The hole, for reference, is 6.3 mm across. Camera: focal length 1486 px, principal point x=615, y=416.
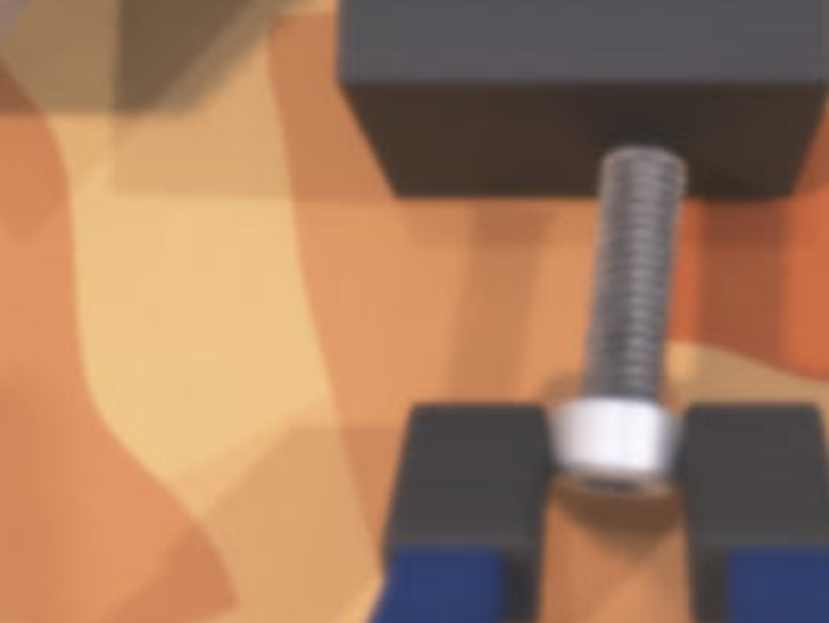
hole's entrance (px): x=641, y=159
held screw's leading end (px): x=644, y=163
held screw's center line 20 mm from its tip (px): x=616, y=438
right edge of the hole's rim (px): x=685, y=159
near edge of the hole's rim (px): x=641, y=145
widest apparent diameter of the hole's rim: 87 px
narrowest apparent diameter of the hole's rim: 28 px
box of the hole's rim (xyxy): [598, 145, 685, 173]
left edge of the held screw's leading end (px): x=603, y=159
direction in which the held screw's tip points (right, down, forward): [0.10, -0.97, 0.22]
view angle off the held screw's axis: 67°
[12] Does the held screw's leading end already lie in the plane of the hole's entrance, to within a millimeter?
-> yes
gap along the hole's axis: 0.5 mm
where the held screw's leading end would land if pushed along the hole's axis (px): x=644, y=156
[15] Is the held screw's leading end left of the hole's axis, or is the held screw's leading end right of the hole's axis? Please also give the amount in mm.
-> right, 0.2 mm
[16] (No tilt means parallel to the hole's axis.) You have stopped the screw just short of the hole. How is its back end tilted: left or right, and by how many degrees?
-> Left, 6°
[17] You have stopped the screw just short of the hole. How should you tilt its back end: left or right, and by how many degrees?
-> Right, 6°
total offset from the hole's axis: 0.7 mm
